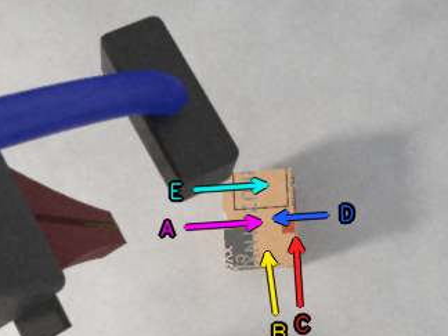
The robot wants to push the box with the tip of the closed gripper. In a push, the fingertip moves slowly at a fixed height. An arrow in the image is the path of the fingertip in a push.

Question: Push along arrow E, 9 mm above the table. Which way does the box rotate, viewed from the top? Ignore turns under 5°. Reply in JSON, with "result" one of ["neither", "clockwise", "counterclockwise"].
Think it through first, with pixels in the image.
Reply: The push goes from [195, 189] to [265, 185].
In the image, it goes mostly right.
The center of mass is at [261, 221].
The push's line passes above the center of mass.
Pushing right, above the center of mass, turns it clockwise.
Answer: {"result": "clockwise"}
